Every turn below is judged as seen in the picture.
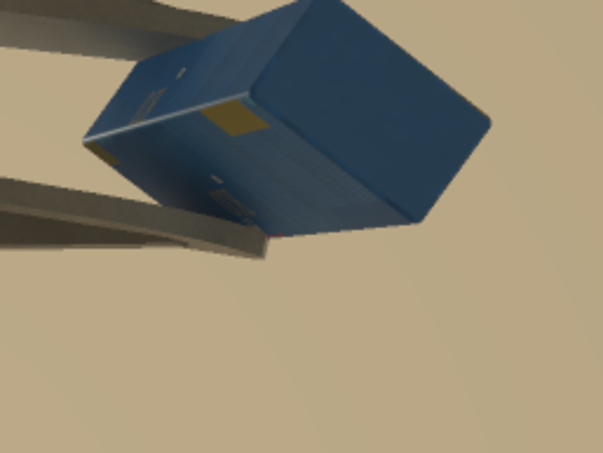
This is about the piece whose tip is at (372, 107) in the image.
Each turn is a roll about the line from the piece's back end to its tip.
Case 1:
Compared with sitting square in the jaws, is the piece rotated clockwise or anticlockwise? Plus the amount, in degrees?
24 deg clockwise
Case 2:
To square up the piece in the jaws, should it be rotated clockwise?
no
